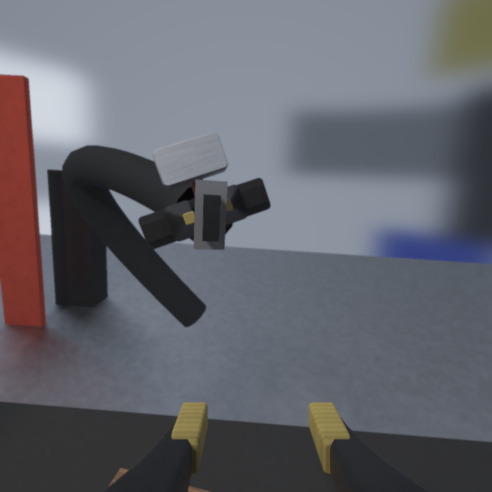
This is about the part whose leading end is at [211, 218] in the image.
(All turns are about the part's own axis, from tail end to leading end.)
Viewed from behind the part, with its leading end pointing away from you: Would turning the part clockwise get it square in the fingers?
Yes
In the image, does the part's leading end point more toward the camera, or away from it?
Toward
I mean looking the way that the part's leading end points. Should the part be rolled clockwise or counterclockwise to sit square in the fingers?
Clockwise
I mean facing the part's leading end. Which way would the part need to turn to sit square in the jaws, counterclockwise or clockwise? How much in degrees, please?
Counterclockwise, 21.4°
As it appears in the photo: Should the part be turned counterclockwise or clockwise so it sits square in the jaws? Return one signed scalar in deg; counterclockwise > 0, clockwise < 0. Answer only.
21.4
